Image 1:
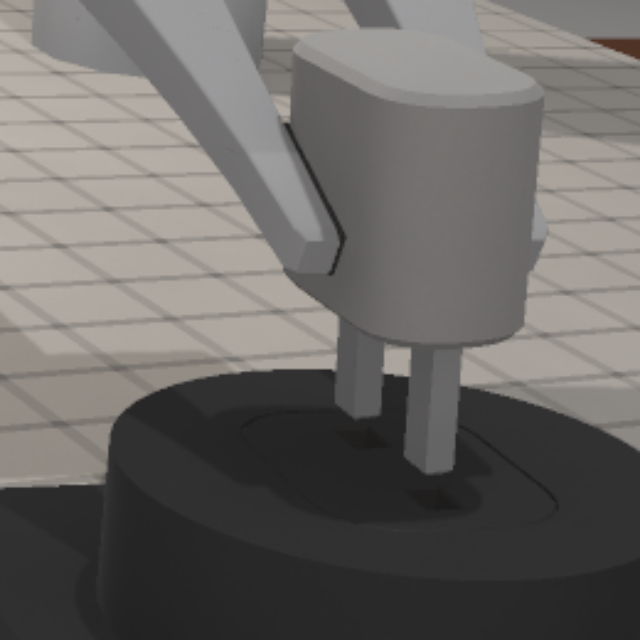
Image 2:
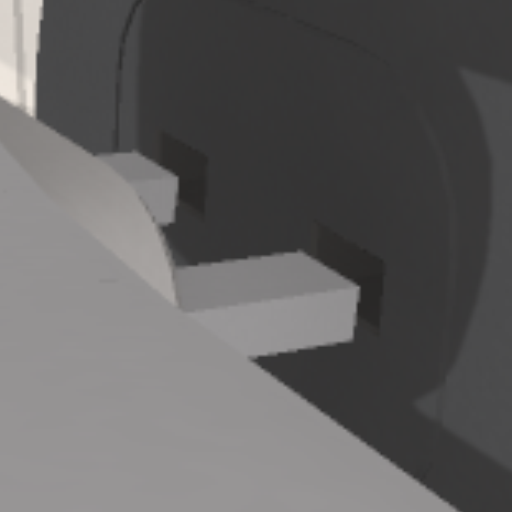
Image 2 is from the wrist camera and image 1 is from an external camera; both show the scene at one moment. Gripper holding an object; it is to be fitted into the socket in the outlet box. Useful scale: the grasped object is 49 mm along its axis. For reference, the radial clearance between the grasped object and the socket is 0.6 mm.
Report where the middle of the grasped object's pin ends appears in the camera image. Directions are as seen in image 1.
(391, 438)
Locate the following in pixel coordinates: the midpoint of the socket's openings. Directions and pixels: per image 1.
(396, 466)
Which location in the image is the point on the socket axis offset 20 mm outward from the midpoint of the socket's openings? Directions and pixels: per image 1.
(417, 320)
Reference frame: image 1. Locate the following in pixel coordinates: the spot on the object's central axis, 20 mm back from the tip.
(401, 290)
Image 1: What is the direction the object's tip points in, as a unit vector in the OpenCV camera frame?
[-0.04, 0.87, 0.49]
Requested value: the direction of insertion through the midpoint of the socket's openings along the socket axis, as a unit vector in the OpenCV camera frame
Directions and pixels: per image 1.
[-0.11, 0.87, 0.48]
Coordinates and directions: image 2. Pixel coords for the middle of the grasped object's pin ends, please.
(238, 235)
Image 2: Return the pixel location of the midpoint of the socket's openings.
(254, 220)
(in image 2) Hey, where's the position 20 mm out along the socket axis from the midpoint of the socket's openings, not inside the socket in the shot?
(32, 262)
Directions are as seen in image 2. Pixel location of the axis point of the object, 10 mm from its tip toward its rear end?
(128, 249)
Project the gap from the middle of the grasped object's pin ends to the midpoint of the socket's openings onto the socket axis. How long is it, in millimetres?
3 mm
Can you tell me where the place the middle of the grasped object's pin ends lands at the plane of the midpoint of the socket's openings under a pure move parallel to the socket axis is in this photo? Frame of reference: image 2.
(271, 229)
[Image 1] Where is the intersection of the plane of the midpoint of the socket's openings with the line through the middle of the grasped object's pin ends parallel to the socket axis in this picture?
(388, 461)
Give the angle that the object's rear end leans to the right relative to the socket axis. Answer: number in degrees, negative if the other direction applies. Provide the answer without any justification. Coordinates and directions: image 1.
-4
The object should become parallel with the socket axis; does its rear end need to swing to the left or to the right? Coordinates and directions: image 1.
right
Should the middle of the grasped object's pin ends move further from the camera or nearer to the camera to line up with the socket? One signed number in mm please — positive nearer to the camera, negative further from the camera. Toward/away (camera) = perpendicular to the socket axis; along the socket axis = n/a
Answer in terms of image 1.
2
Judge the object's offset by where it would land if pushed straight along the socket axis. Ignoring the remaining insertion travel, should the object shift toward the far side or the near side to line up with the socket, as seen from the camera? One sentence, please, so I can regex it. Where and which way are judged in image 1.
It should shift toward the near side.
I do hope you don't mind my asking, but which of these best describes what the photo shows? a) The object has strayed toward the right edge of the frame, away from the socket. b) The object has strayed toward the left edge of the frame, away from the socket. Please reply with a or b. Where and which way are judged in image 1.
b
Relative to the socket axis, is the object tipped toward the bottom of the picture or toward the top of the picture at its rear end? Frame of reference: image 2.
up
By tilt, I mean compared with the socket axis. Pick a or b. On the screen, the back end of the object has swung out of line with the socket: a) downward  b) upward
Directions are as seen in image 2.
b
